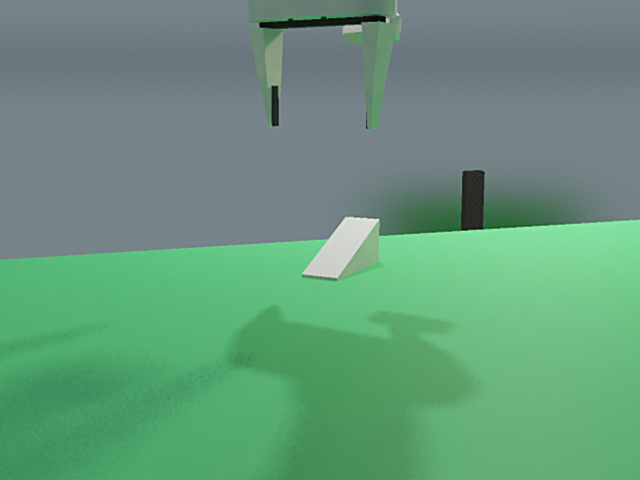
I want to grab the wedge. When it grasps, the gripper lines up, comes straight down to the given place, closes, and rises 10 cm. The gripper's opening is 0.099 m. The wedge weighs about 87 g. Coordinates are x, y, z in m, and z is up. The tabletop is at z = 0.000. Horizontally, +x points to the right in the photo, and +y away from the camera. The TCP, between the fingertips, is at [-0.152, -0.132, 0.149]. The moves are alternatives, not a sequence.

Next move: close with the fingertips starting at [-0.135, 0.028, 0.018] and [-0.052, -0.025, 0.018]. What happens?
The fingers miss it, and close on air.

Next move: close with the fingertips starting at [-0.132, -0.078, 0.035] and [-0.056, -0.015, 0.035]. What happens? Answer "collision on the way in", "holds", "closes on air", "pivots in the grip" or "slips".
closes on air

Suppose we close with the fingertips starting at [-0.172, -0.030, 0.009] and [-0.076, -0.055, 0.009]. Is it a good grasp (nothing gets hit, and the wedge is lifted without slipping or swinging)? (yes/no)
yes

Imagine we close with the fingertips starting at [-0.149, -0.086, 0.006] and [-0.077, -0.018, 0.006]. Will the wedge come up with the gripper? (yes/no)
no

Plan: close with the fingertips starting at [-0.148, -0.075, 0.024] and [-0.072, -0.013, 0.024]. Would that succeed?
No

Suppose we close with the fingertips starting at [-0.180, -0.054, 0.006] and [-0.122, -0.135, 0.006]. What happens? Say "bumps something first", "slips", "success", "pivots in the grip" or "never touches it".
slips
